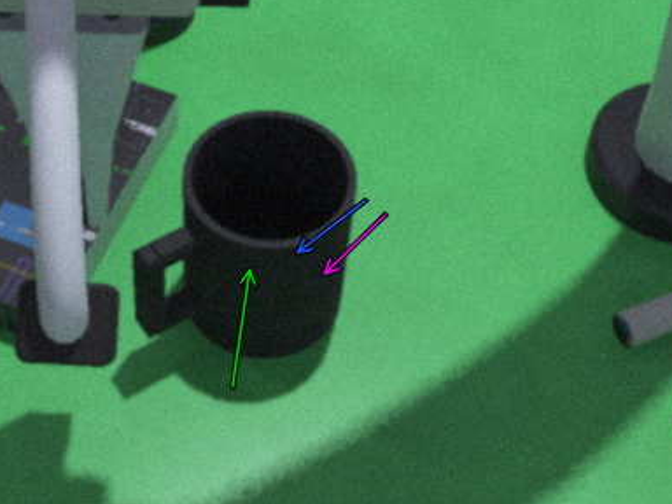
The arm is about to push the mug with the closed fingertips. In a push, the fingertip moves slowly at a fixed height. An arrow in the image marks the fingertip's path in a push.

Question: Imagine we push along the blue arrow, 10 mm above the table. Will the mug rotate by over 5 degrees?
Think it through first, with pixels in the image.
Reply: The push goes from [365, 200] to [297, 252].
In the image, it goes mostly left.
The center of mass is at [253, 250]. Projected to the push's height, it's at [251, 284].
The push's line passes through the center of mass.
Pushing left, through the center of mass, slides it with almost no turn.
Answer: No.
